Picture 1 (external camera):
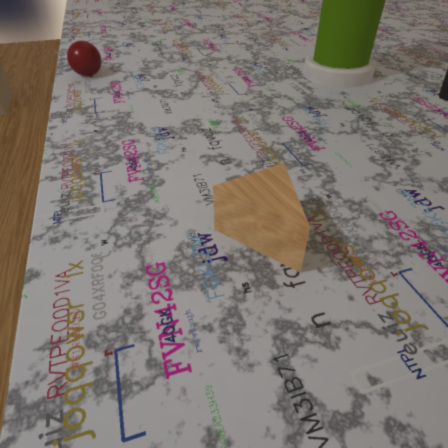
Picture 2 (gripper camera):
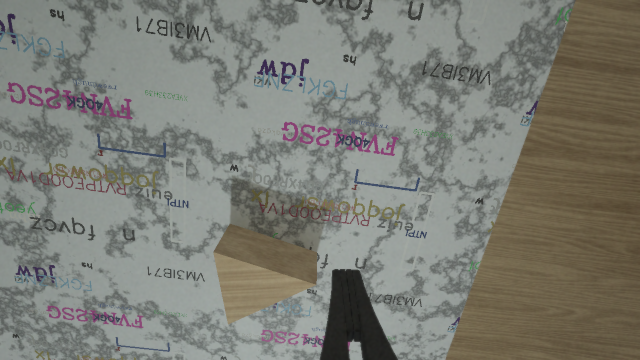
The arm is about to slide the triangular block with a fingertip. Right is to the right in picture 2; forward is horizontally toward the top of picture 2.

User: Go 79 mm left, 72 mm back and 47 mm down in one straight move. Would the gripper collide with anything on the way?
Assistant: No
